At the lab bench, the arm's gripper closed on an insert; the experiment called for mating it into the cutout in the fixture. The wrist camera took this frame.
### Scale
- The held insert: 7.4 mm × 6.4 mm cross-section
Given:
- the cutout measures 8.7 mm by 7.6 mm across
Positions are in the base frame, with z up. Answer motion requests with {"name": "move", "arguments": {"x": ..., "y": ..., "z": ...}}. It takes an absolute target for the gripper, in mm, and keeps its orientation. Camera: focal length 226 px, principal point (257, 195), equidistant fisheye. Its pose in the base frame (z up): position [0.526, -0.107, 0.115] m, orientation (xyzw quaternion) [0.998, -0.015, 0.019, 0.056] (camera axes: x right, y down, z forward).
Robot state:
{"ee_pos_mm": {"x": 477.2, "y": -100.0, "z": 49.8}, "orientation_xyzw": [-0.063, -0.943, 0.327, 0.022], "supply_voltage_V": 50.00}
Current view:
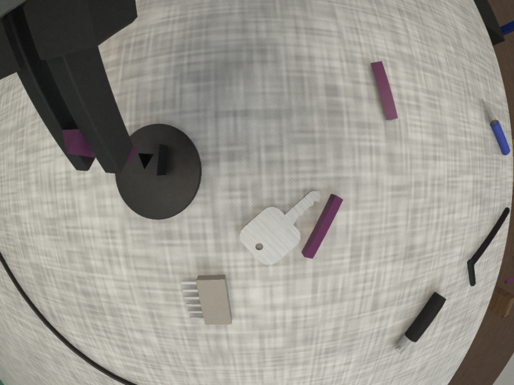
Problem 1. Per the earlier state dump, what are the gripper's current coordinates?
{"x": 477.2, "y": -100.0, "z": 49.8}

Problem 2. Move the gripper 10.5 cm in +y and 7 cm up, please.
{"name": "move", "arguments": {"x": 477.2, "y": 5.0, "z": 119.8}}
